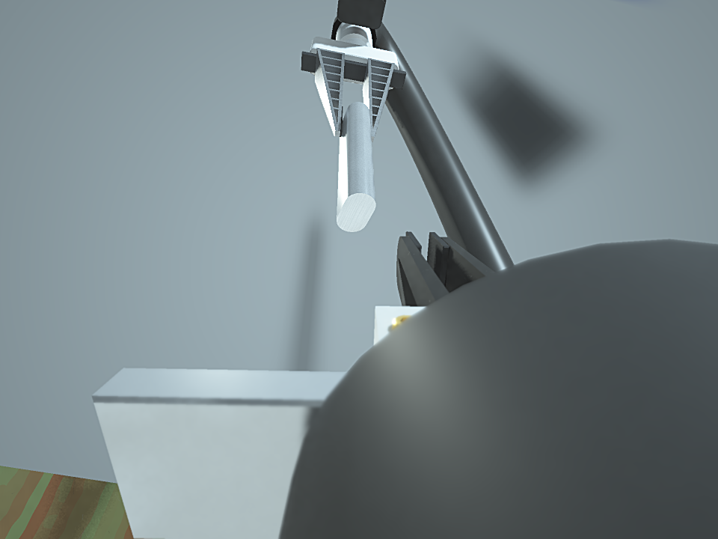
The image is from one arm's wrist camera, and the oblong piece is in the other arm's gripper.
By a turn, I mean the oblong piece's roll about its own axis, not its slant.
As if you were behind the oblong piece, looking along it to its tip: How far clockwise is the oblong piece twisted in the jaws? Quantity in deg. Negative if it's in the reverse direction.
-11
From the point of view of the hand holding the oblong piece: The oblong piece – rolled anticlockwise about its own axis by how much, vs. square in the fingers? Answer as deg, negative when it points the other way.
+11
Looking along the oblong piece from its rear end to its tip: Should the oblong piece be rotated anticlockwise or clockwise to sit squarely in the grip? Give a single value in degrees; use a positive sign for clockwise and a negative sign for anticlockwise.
+11
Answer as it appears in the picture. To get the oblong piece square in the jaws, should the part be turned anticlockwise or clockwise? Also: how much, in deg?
11° anticlockwise
